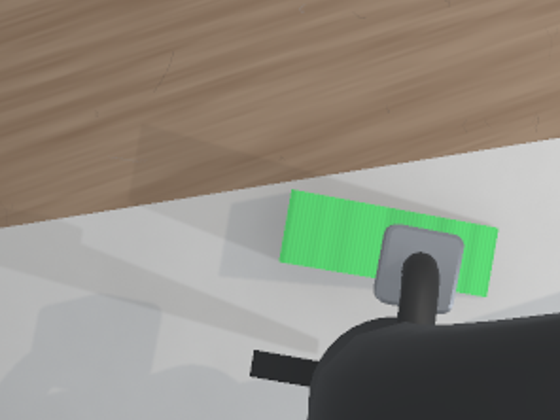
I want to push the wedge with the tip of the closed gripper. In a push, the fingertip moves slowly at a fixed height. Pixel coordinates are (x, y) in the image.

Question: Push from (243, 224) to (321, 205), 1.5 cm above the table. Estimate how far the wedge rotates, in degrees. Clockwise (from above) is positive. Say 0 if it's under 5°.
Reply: 13
